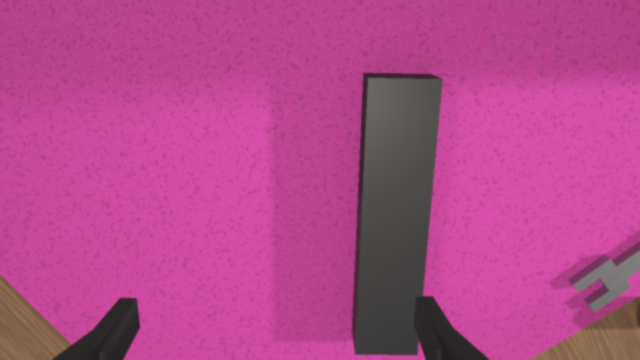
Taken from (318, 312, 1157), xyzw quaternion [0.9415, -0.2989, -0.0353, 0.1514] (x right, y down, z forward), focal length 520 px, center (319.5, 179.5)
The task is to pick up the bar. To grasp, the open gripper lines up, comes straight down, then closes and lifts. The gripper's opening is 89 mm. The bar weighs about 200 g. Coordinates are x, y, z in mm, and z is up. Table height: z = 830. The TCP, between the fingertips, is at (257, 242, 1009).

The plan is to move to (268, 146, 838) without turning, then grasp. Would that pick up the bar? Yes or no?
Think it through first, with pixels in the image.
Open fingertips: (322, 265) and (452, 264)
Their height above the table: 8 mm
Way in: clear.
The fingers overlap it by 20 mm from their tips.
Width at the pads: 42 mm
Once gripped, the pads press on it head-on.
Weight: about 200 g
Center of mass: (391, 220), 35 mm horizontally from the middle of where it's gripped
The pads can hold that.
Answer: Yes
